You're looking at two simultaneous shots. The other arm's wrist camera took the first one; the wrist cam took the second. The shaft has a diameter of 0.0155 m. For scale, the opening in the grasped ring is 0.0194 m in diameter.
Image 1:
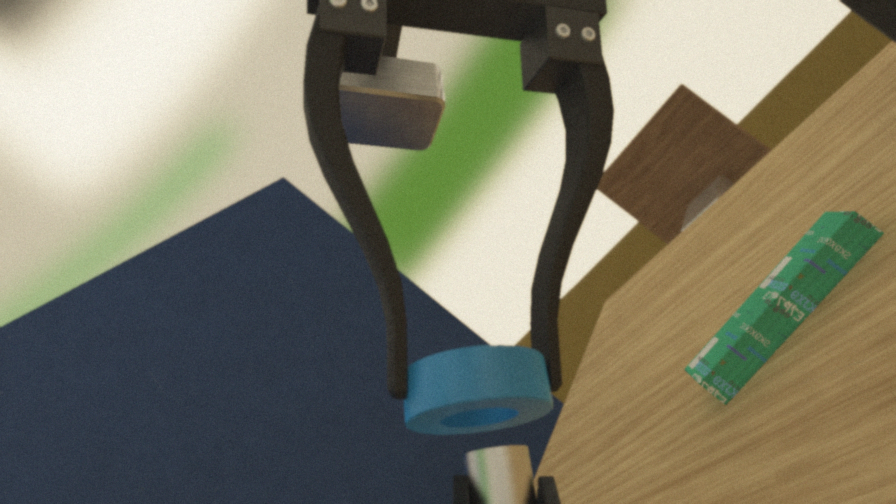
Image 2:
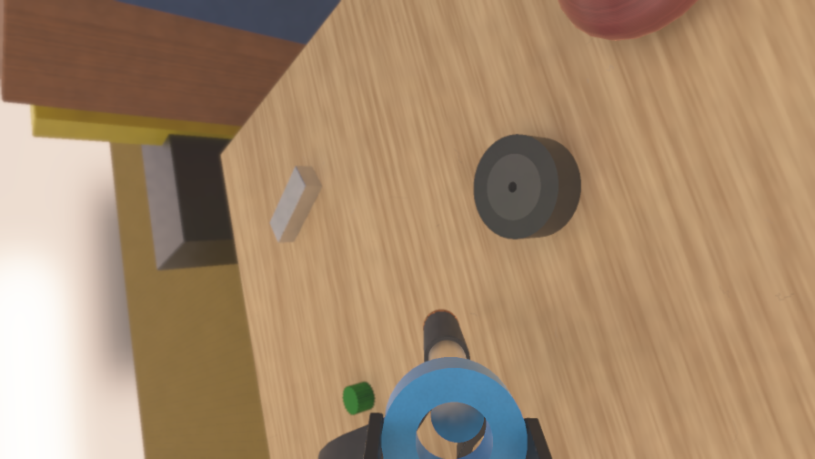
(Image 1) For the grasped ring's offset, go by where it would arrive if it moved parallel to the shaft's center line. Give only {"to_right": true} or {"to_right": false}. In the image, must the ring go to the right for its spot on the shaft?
{"to_right": true}
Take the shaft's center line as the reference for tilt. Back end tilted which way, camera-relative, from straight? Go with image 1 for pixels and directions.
Away from the camera.
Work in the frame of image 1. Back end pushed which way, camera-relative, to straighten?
Toward the camera.
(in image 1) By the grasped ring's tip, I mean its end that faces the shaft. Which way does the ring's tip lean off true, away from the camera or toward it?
Toward
